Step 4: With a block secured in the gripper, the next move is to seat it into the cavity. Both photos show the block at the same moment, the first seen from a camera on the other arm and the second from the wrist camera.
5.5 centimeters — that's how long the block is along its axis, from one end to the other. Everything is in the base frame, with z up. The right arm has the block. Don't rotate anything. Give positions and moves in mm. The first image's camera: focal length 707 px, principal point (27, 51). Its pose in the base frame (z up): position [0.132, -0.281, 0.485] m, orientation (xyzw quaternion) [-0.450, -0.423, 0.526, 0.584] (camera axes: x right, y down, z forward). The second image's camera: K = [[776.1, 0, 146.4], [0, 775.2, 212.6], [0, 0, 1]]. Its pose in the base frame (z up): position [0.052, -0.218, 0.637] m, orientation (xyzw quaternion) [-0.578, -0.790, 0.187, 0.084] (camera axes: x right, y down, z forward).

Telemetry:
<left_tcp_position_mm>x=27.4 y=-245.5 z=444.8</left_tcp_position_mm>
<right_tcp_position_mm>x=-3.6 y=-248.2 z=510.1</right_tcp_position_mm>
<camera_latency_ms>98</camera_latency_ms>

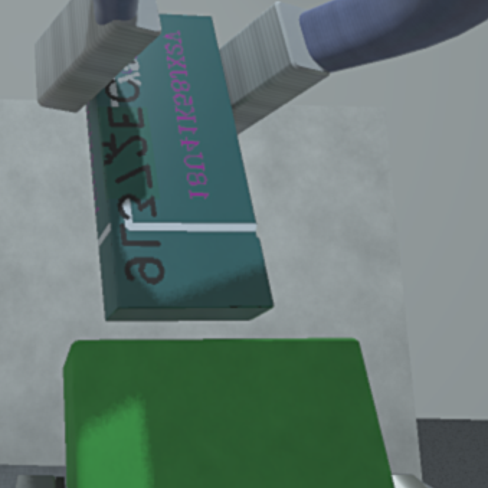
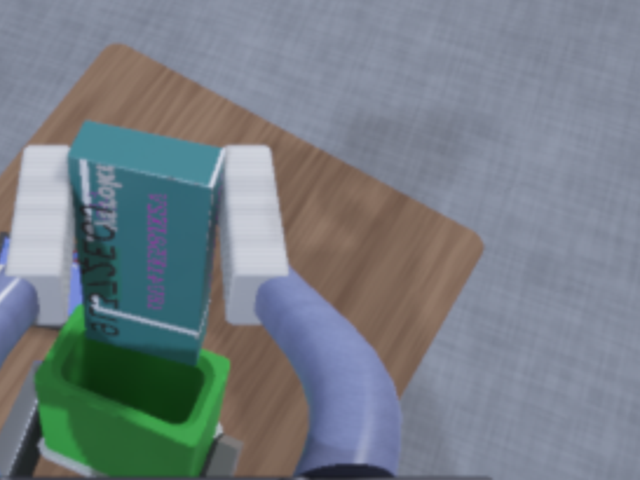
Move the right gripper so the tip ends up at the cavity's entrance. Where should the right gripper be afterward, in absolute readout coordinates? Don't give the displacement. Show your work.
Now at x=-3.6 y=-248.2 z=510.1
Move by x=7.5 y=-1.0 z=-4.4
x: -3.6 + 7.5 = 3.9
y: -248.2 - 1.0 = -249.2
z: 510.1 - 4.4 = 505.7
Answer: x=3.9 y=-249.2 z=505.7
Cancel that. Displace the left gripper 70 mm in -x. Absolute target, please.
x=-42.6 y=-245.5 z=444.8
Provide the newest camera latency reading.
98 ms
